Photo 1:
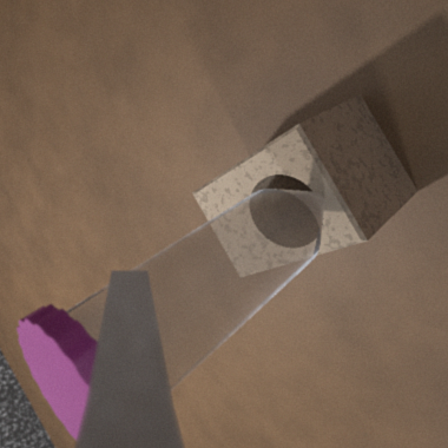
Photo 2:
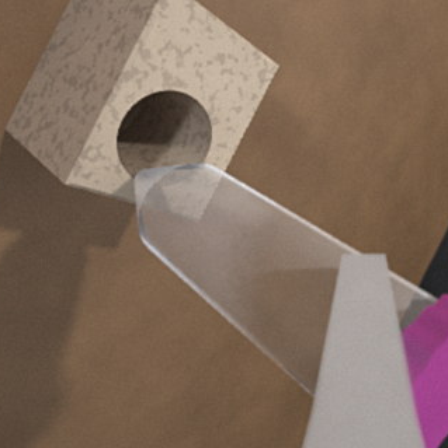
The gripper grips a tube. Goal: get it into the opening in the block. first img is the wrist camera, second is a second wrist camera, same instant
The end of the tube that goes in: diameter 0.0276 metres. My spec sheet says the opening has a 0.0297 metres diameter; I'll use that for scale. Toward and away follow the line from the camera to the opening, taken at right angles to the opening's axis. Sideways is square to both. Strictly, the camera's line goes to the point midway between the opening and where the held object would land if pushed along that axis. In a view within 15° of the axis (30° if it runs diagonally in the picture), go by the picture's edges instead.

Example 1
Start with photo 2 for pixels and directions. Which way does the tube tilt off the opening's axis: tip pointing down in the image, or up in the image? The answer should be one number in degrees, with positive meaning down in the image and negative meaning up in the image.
0

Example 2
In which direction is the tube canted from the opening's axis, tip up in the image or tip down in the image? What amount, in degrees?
0°

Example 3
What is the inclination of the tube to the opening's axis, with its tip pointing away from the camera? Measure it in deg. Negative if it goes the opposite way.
1

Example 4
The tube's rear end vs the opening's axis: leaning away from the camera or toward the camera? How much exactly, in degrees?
Toward, 1°

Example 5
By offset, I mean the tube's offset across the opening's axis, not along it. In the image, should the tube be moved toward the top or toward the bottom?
Top

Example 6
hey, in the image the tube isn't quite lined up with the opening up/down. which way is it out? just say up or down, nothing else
down
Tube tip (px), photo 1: [314, 201]
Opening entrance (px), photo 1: [283, 212]
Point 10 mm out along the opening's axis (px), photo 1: [269, 222]
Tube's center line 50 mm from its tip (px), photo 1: [229, 266]
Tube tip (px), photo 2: [145, 179]
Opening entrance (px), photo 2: [167, 140]
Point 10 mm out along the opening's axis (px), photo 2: [185, 150]
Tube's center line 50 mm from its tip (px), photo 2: [245, 252]
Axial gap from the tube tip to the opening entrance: 0.2 mm
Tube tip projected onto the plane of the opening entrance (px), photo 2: [145, 179]
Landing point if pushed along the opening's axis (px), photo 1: [315, 200]
